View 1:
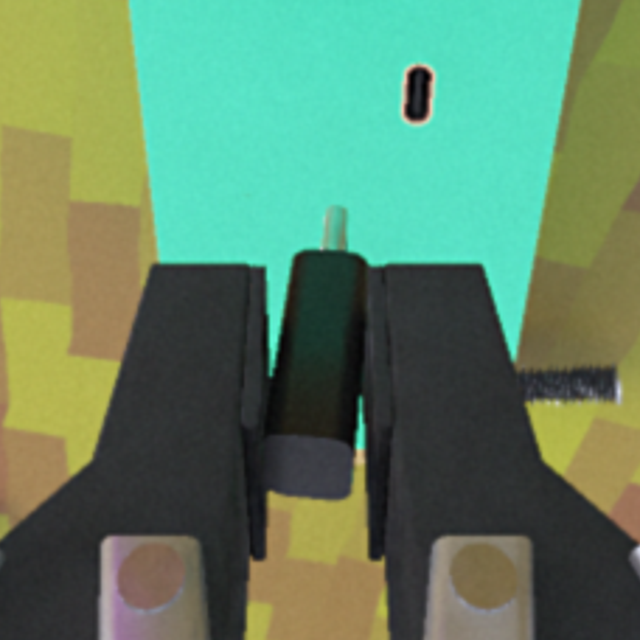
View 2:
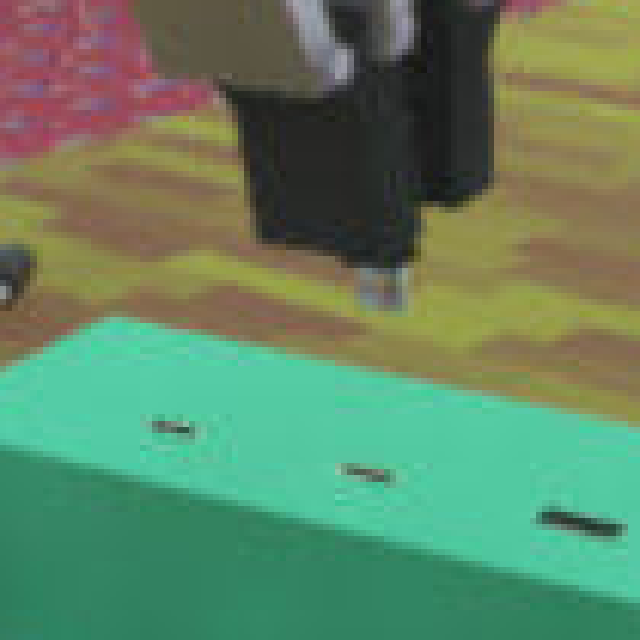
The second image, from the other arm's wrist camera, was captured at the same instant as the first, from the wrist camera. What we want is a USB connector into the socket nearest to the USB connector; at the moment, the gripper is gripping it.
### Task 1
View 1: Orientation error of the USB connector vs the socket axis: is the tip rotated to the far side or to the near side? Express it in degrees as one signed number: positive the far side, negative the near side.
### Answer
-3

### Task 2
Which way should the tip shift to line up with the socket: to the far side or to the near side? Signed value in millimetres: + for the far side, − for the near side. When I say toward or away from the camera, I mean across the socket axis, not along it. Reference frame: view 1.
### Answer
-2.0

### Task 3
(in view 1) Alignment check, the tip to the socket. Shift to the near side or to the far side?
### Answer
near side

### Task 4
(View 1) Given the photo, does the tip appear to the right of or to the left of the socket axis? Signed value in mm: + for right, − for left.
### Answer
-8.3

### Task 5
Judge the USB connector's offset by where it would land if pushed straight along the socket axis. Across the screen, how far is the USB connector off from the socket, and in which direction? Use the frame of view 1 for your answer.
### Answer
8.3 mm to the left
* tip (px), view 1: (337, 229)
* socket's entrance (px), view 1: (417, 94)
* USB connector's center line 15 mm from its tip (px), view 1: (322, 345)
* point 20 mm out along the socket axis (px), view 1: (415, 206)
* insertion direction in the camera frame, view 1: [0.09, -0.58, 0.81]
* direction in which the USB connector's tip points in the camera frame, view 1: [0.11, -0.62, 0.77]
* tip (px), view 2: (382, 309)
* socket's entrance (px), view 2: (366, 473)
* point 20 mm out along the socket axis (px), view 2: (362, 344)
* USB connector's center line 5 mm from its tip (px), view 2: (379, 275)
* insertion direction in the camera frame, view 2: [0.01, 0.86, 0.50]
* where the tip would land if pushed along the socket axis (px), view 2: (385, 451)
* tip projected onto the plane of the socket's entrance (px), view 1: (350, 102)

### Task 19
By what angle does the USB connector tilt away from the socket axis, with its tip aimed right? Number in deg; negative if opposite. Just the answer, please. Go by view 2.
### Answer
2
